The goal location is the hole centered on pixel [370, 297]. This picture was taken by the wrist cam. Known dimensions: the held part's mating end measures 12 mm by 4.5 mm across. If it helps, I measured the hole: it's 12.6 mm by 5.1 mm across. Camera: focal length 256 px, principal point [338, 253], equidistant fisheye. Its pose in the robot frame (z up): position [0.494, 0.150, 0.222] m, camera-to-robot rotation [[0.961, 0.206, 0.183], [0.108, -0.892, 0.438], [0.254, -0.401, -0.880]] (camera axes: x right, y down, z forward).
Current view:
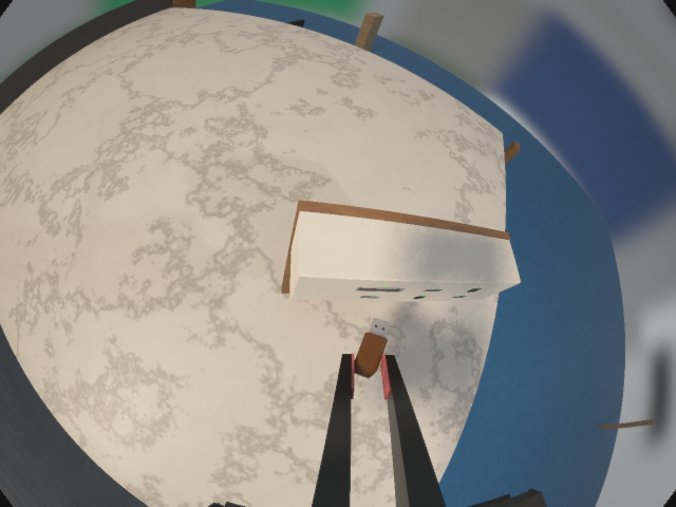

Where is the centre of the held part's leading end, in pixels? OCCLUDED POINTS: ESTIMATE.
[381, 321]
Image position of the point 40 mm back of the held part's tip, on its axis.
[362, 374]
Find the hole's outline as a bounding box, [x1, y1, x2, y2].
[358, 295, 381, 298]
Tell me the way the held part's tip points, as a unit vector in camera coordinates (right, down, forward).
[0.37, -0.79, 0.49]
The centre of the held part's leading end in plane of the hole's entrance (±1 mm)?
No
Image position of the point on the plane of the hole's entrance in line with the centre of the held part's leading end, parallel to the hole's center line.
[380, 305]
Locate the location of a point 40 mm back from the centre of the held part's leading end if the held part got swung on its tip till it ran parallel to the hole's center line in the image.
[385, 377]
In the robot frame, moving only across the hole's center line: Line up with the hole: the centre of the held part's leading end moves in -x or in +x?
-x
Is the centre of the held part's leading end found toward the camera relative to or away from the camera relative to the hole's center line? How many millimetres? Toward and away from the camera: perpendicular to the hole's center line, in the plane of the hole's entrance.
Hard to tell from this view: somewhere between 24.0 mm away and 35.0 mm away. A closer look or another angle would help.
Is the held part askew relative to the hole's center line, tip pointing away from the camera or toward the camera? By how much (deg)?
Away, 11°
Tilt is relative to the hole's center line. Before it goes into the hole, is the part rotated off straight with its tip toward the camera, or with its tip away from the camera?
It's rotated with its tip away from the camera.
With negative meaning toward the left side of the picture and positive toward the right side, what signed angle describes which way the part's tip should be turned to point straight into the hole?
-22°
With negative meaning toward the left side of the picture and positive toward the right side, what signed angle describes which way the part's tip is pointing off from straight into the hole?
+22°
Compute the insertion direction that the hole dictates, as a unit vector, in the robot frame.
[-0.15, 0.99, 0.00]
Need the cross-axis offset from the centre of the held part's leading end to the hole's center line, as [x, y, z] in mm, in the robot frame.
[-17.2, -2.6, 23.6]
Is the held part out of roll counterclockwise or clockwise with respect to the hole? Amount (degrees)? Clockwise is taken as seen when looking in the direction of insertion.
Unclear from this view: somewhere between 6° counterclockwise and 36° counterclockwise. A closer look or another angle would help.
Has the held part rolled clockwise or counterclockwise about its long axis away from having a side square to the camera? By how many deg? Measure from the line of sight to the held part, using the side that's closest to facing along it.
Hard to tell from this view: probably between 18° clockwise and 12° counterclockwise. A closer look or another angle would help.
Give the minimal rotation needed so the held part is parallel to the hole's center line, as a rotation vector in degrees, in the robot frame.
[1, 0, 25]
